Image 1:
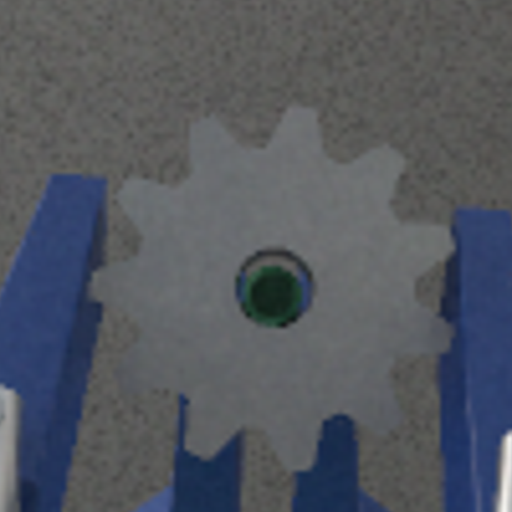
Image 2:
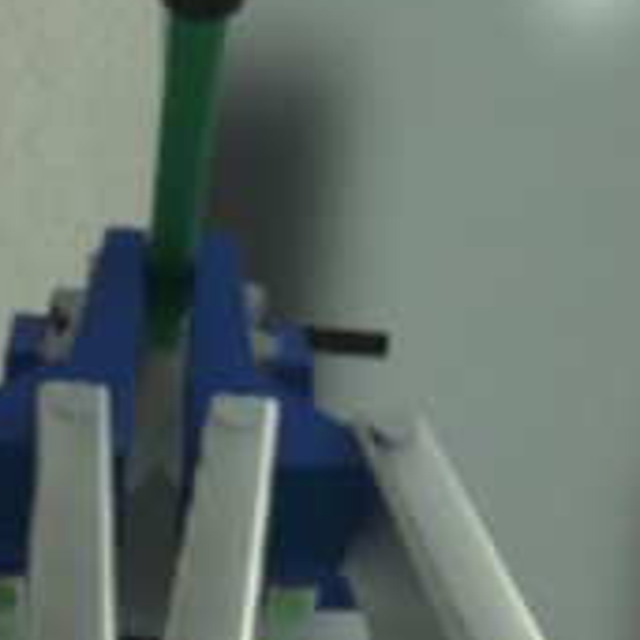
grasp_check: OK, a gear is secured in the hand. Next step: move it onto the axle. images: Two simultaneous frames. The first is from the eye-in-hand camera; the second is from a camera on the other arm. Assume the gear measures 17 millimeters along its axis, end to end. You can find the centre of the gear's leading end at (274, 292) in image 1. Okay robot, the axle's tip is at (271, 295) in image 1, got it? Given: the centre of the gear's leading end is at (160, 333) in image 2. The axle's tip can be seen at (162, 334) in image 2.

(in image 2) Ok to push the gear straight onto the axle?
Yes. It's lined up and straight, so guide it straight on.

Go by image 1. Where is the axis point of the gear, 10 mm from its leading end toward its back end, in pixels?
(274, 289)

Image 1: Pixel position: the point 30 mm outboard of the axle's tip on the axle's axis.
(273, 286)

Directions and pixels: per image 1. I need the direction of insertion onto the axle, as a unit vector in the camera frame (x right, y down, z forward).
[-0.02, 0.13, 0.99]

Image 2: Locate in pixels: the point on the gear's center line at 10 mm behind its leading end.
(156, 370)

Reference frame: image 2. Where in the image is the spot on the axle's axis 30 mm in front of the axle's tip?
(150, 435)

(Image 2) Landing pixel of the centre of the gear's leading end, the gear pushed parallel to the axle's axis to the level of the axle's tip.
(160, 333)

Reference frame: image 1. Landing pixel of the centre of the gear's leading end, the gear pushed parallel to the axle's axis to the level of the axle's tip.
(274, 292)
